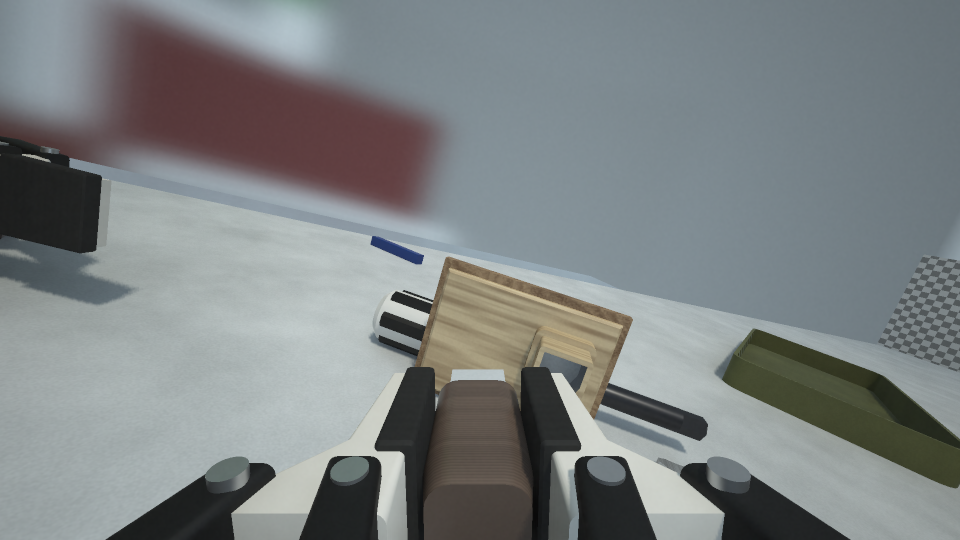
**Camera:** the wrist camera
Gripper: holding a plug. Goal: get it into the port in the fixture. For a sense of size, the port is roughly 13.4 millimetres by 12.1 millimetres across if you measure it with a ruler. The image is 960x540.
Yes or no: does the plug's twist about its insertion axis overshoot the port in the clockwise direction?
No
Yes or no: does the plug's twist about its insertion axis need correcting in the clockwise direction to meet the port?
Yes
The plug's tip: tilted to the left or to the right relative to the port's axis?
Left
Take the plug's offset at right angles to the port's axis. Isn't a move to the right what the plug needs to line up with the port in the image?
Yes
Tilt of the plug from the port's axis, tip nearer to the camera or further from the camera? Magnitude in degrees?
1° nearer
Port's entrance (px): (559, 377)
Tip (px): (477, 390)
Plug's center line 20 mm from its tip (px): (477, 437)
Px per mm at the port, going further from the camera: 3.1
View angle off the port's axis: 23°
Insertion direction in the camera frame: [0.19, -0.13, 0.97]
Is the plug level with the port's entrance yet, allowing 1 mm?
No
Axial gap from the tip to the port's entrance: 0.0211 m
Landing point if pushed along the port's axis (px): (490, 360)
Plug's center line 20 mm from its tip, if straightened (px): (459, 432)
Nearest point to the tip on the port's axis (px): (561, 411)
